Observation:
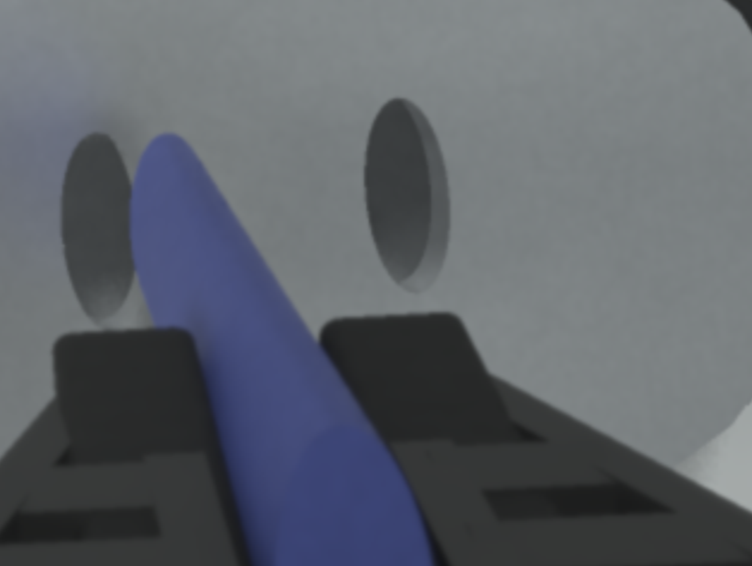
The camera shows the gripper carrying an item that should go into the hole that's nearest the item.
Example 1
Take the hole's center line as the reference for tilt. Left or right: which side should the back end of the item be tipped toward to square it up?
Right

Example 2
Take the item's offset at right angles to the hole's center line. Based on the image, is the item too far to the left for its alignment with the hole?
No

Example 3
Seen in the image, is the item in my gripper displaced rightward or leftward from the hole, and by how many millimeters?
Rightward, 3 mm

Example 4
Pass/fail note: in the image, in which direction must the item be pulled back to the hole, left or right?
Left

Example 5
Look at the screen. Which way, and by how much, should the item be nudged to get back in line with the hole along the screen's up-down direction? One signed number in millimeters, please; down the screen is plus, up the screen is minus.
+1 mm

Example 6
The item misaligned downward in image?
No
